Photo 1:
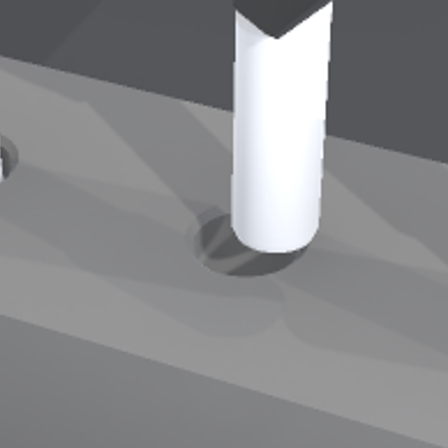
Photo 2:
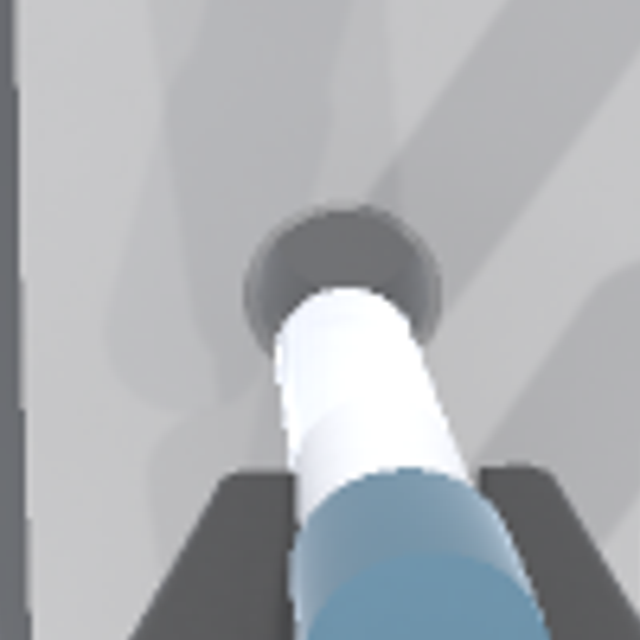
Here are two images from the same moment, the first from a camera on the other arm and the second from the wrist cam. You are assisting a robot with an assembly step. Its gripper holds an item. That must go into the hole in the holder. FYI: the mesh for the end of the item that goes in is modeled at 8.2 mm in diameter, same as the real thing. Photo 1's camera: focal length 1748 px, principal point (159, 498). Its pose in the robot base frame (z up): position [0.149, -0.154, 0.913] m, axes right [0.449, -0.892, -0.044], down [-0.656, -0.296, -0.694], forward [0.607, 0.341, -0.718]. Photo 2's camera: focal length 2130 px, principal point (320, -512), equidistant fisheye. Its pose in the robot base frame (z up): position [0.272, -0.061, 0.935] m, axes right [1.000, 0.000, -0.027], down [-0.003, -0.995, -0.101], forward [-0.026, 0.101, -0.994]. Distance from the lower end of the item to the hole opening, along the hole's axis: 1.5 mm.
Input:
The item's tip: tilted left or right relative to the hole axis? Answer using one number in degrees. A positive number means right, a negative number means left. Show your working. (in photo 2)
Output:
Tip at (344, 348)
30 mm back along its center line: (392, 531)
If it were straight, that would be at (334, 535)
The difference has a component of 57.4 px right
At about 21.77 px/mm, that's 57.4 / 21.77 = 2.6 mm
Its back end leans asin(2.6 / 30) = 5° that way, so its tip points left
=> -5

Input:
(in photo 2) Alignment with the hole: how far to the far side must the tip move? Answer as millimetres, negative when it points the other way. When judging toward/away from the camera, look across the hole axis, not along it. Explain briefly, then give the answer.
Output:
Photo 2: tip at (344, 348), hole at (343, 296)
Photo 1: tip at (274, 231), hole at (246, 237)
Let g be the gap along the axis, d the offset away from photo 2's camera, and s the offset to the right in photo 2
s ≈ 0.3 mm
In photo 2 it looks 3.2 mm out along the axis: 0.27 g + 0.96 d = 3.2
In photo 1 it looks 0.5 mm out along the axis: 0.79 g - 0.29 d + 0.54 s = 0.5
Solving: g = 1.5 mm, d = 2.9 mm
=> -2.9
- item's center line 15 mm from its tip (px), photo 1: (280, 88)
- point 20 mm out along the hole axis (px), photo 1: (245, 55)
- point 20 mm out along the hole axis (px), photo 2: (336, 401)
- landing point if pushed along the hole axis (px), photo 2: (344, 341)
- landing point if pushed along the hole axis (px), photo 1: (274, 244)

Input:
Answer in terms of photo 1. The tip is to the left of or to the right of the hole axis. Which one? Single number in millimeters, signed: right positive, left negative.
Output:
2.7
